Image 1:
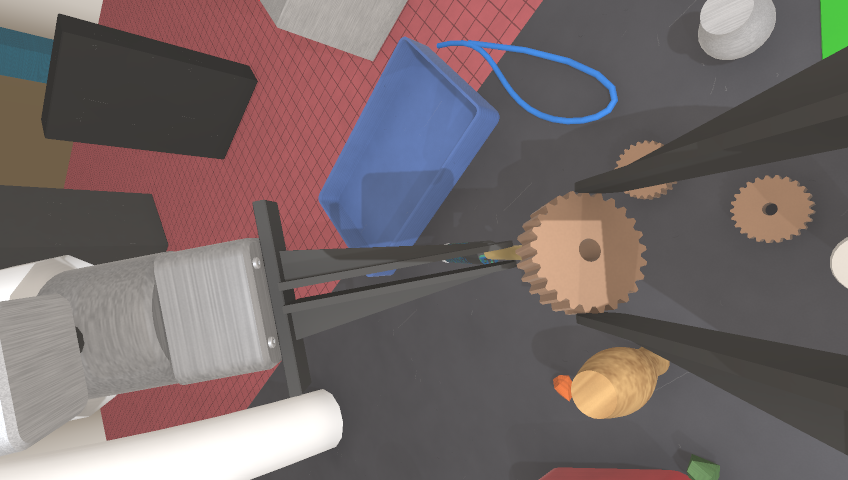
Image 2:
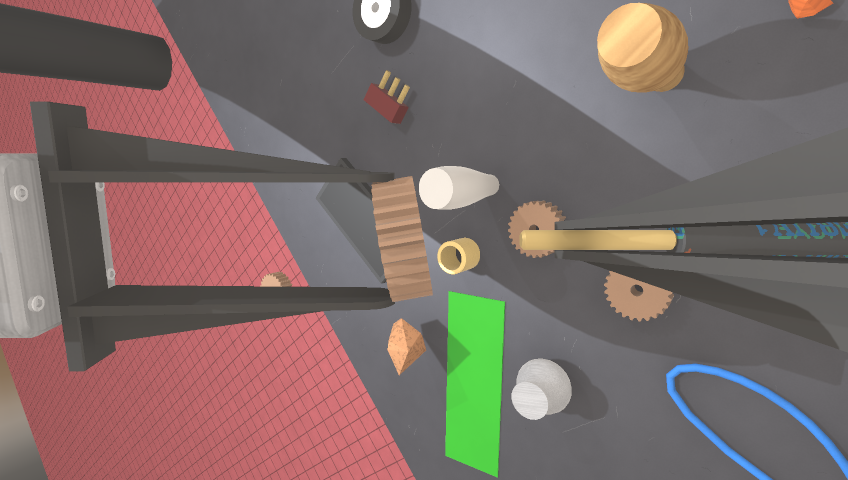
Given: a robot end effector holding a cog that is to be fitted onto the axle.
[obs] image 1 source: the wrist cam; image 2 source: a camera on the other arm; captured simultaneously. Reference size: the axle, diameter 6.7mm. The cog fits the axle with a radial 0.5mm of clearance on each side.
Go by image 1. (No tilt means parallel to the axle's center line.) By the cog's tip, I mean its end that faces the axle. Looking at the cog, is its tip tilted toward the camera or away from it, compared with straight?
away
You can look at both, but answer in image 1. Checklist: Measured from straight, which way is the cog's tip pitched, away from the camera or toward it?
The tip is pitched 1.8° away from the camera.
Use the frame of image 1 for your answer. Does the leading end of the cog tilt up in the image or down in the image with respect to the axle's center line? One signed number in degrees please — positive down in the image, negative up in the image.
+9.7
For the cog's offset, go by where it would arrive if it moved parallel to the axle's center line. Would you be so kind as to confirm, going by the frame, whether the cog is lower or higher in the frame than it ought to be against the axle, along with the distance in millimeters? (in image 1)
Lower, 1.5 mm
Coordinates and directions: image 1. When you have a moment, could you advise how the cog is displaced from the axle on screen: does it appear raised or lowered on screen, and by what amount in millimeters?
Lowered, 1.5 mm
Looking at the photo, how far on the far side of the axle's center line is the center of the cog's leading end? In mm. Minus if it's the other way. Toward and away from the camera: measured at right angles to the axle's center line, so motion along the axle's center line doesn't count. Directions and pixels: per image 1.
-0.3
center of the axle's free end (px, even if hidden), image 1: (531, 252)
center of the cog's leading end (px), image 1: (570, 256)
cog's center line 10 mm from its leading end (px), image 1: (584, 251)
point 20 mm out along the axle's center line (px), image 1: (553, 252)
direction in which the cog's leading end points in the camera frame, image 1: [-0.17, 0.20, 0.97]
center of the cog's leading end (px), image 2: (422, 235)
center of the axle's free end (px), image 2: (520, 239)
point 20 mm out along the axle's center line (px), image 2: (461, 239)
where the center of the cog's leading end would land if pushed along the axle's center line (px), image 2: (521, 235)
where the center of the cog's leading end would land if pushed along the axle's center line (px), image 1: (530, 256)
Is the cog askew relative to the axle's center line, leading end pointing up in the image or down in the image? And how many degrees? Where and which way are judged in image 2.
up, 9.9°
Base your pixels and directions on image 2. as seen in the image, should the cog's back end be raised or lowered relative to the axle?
it should be raised.
